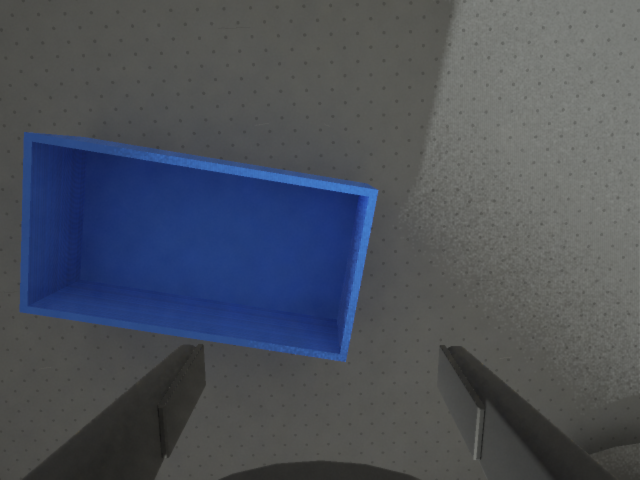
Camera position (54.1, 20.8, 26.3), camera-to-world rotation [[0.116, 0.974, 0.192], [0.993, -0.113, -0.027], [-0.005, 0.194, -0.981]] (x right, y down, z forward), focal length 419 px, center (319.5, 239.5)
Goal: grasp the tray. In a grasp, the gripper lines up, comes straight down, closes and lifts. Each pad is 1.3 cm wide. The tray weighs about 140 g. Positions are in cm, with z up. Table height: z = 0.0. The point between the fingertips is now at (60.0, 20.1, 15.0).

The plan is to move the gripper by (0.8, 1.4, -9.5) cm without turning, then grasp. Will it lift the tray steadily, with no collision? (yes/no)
no
